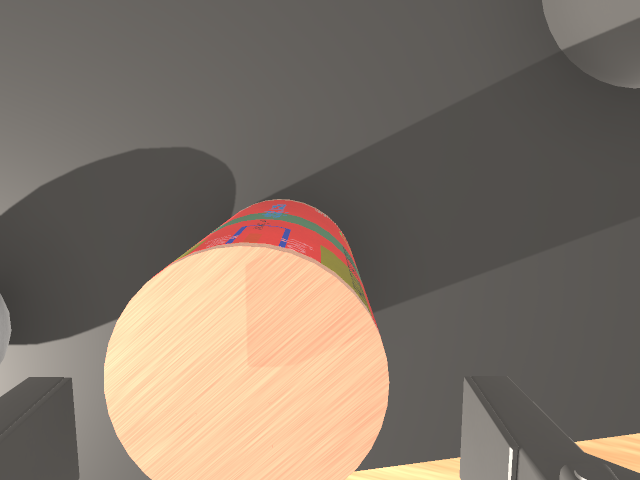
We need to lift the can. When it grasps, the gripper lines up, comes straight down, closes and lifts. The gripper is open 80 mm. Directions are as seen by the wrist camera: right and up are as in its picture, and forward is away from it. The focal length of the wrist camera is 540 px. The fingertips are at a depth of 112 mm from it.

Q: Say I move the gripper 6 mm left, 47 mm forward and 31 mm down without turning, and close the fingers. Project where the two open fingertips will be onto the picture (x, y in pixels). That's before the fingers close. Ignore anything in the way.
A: (127, 476) and (397, 475)

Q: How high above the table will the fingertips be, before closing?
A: 93 mm

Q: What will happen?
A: It slips out as the fingers close.
